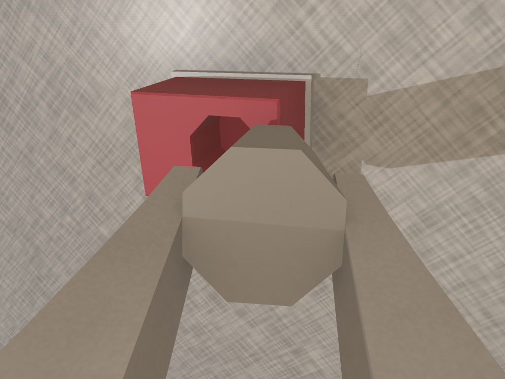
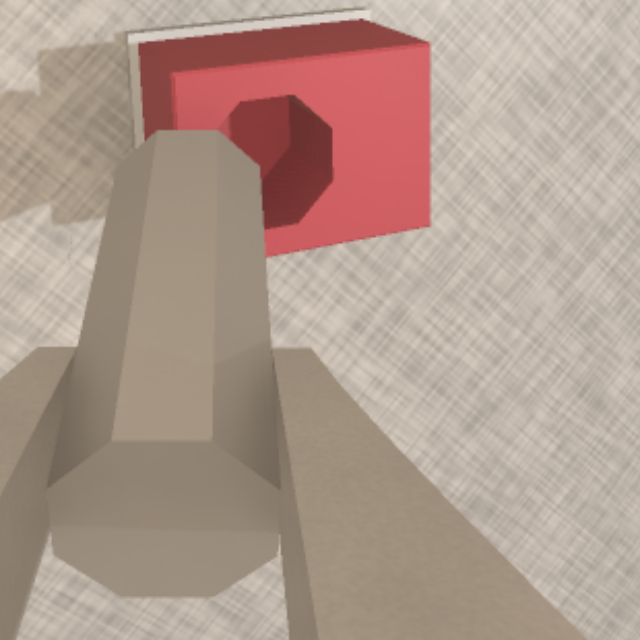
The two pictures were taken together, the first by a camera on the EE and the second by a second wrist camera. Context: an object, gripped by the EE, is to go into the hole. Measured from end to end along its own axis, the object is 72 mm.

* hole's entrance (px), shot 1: (226, 155)
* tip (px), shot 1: (271, 167)
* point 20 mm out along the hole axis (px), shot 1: (201, 174)
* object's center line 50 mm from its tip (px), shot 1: (266, 200)
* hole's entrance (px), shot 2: (269, 164)
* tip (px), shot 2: (188, 190)
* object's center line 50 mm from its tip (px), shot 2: (174, 382)
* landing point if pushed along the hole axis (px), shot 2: (180, 179)
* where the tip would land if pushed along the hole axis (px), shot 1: (277, 160)
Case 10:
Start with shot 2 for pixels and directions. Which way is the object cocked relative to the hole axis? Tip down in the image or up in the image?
up
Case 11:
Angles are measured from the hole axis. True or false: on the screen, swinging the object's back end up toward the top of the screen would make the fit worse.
False
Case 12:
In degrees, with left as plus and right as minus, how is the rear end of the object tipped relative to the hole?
+17°
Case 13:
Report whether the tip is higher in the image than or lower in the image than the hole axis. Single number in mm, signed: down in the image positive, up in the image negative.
1
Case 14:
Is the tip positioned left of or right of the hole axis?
left
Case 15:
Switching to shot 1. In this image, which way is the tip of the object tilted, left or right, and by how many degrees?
Left, 17 degrees
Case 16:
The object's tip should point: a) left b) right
b
